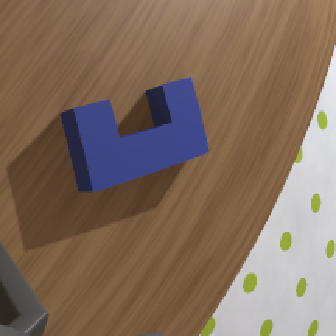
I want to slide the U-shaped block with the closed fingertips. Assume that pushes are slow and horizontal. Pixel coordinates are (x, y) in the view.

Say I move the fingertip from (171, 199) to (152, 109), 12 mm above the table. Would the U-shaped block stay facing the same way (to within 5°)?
No
